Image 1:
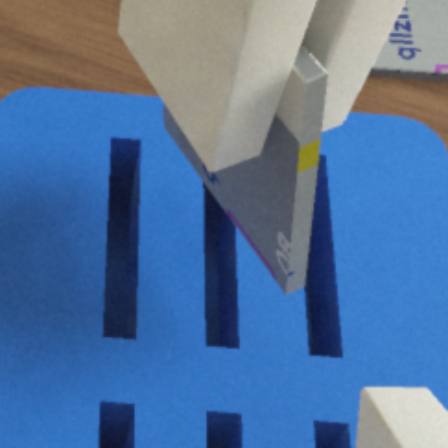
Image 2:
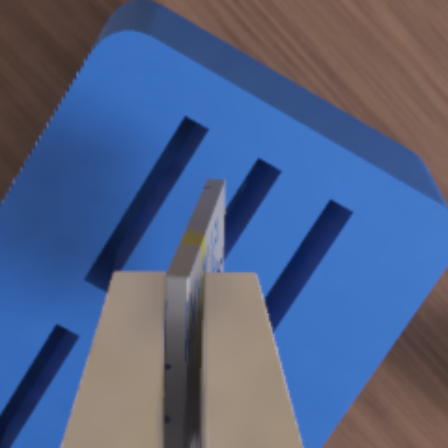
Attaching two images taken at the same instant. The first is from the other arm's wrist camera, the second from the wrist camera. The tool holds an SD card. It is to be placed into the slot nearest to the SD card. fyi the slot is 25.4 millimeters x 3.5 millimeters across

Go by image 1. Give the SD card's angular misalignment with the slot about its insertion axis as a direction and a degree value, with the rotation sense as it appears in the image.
anticlockwise 29.6 deg
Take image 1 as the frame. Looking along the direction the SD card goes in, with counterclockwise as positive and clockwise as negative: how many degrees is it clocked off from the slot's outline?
29.6°
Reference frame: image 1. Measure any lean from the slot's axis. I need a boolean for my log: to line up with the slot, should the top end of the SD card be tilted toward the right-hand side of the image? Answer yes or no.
yes
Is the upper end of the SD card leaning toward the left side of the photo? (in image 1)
Yes
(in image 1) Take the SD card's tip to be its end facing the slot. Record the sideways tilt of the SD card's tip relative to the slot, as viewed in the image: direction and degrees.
Right, 7.9°
